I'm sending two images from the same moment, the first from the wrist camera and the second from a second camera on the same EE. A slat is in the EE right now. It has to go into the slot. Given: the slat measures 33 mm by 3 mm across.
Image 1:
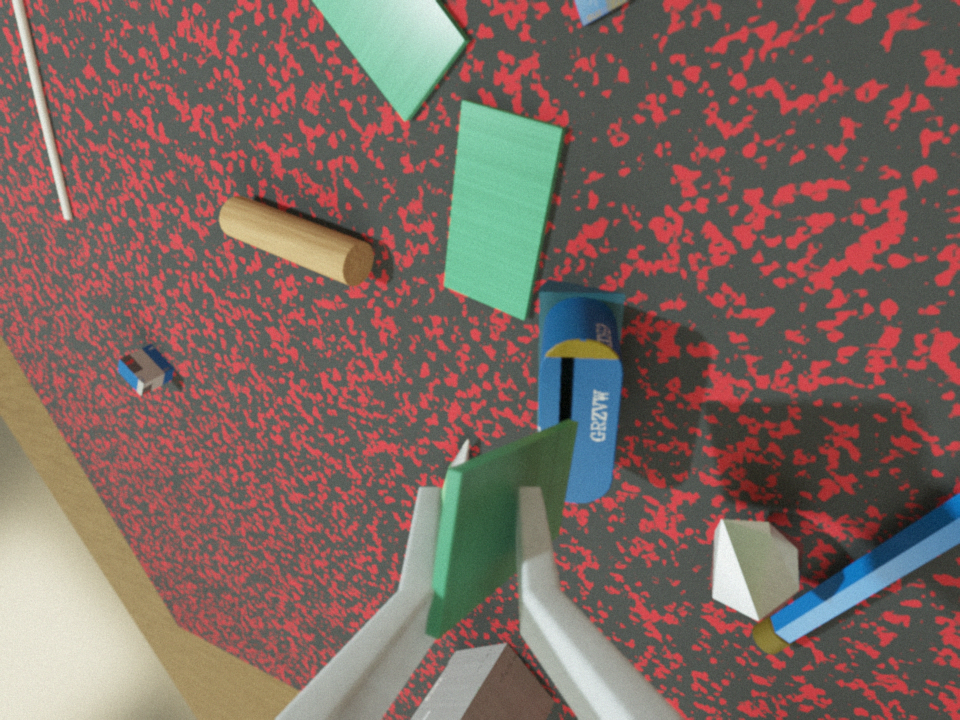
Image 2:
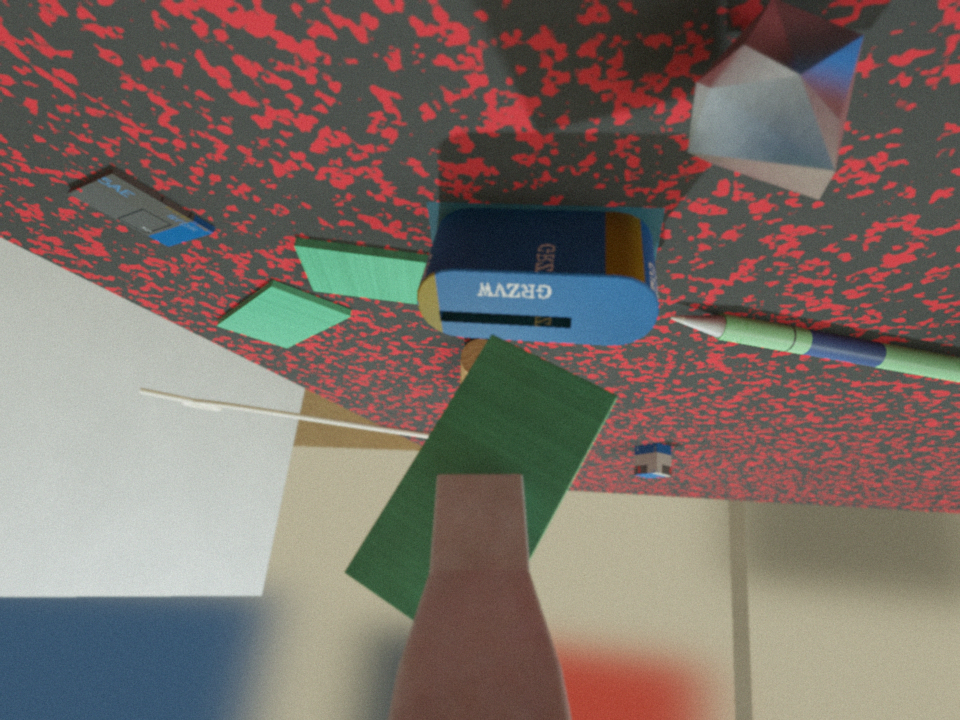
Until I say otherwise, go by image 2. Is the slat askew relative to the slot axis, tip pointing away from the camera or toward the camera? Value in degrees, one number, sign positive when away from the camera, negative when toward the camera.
-25
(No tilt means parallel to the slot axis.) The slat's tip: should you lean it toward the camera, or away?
away
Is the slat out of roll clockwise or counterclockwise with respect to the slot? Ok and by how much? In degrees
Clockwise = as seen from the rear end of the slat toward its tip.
3° clockwise
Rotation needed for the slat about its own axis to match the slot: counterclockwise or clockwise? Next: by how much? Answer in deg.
3° counterclockwise
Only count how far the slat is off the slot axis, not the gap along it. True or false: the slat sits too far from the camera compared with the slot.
False
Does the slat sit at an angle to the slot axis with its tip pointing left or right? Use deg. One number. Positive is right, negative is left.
23
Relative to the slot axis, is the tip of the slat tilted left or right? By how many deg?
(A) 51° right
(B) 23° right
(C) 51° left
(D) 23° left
B
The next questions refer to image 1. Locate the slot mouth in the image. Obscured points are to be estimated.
[565, 407]
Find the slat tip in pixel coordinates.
[564, 477]
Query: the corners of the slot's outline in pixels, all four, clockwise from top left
[560, 356], [575, 357], [570, 453], [557, 452]
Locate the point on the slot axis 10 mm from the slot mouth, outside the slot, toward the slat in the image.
[565, 428]
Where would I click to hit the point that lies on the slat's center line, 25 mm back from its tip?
[527, 501]
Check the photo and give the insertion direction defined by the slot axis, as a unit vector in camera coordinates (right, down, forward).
[0.13, -0.51, 0.85]
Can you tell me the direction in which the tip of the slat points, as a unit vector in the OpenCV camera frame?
[0.48, -0.06, 0.88]
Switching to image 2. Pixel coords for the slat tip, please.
[552, 365]
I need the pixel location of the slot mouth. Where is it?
[504, 319]
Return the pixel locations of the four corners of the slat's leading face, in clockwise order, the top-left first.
[491, 333], [617, 395], [616, 399], [493, 338]
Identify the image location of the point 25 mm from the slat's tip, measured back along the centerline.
[499, 457]
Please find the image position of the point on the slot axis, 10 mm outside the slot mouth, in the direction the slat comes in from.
[499, 347]
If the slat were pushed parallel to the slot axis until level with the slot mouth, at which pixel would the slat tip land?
[556, 321]
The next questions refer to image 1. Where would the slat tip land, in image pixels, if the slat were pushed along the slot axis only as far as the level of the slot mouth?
[564, 443]
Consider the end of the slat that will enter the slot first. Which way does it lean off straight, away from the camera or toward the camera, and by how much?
Away from the camera, 27°
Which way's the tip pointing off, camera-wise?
Away from the camera.
